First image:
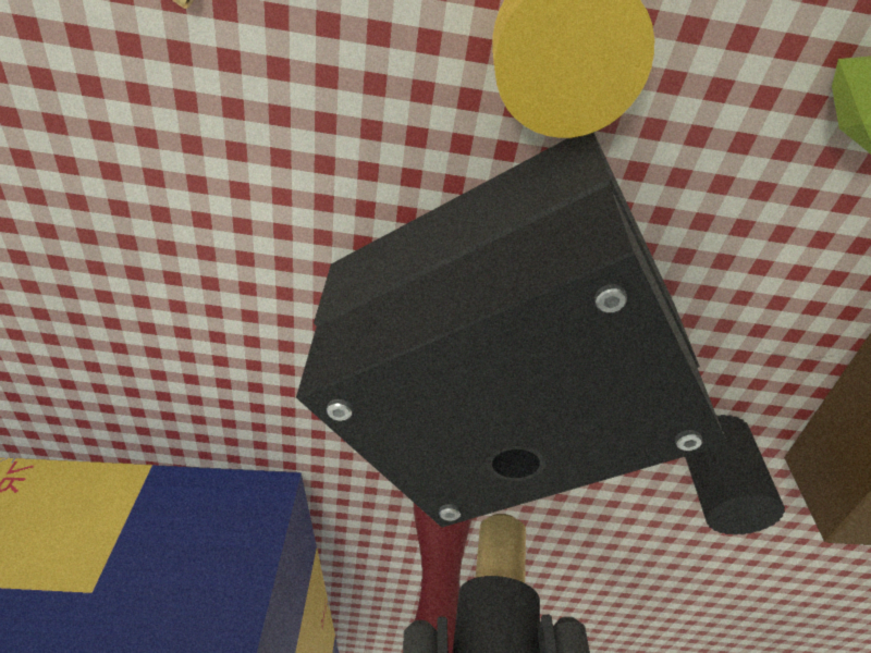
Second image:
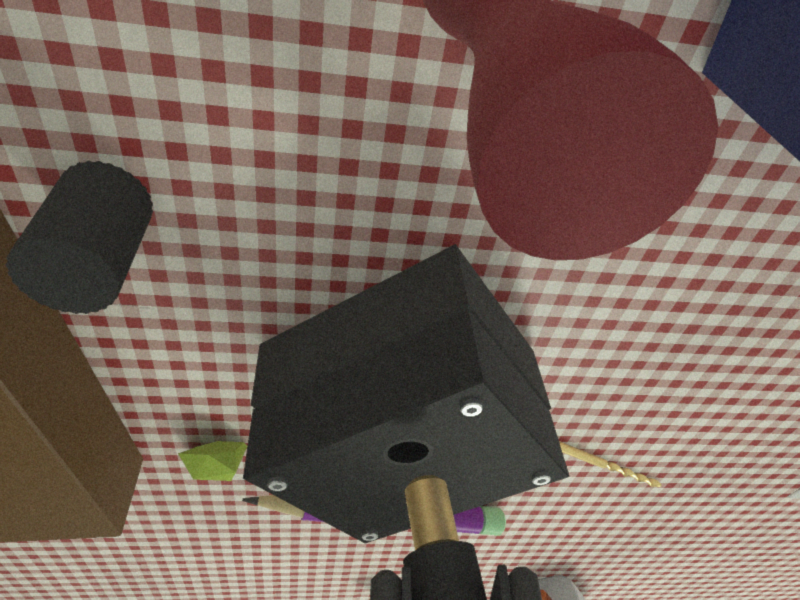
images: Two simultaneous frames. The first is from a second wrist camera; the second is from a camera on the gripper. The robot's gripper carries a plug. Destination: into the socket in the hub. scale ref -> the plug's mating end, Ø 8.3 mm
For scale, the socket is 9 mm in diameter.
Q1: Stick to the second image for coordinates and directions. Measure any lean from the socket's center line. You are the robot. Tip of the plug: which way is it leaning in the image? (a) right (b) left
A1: b
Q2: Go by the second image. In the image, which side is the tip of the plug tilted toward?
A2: Left
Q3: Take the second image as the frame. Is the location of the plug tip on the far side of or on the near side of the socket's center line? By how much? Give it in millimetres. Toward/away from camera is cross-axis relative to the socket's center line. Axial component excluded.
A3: 4.8 mm to the near side
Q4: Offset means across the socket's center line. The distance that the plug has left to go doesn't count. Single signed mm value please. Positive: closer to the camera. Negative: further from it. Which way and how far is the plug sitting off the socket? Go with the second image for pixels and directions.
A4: 4.8
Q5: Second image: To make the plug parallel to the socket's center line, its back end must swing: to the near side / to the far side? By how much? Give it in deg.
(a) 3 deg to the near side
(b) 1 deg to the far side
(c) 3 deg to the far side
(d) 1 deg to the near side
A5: a
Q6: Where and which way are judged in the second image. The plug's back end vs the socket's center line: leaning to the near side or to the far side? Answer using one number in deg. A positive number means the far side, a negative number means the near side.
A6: +3
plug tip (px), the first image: (503, 523)
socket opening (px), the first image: (515, 463)
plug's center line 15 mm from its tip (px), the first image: (498, 603)
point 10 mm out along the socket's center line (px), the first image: (519, 511)
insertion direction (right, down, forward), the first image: [0.04, -0.66, 0.75]
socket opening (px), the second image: (408, 452)
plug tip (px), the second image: (424, 481)
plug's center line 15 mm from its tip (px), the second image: (440, 560)
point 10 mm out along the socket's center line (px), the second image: (411, 496)
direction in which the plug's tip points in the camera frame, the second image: [-0.16, -0.73, 0.66]
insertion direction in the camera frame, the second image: [-0.07, -0.70, 0.71]
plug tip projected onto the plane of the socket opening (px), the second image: (419, 439)
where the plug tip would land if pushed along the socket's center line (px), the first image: (501, 478)
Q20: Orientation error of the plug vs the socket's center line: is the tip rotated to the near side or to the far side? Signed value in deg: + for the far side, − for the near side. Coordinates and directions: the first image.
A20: +4
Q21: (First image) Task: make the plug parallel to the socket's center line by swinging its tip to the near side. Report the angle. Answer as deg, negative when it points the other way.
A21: +4
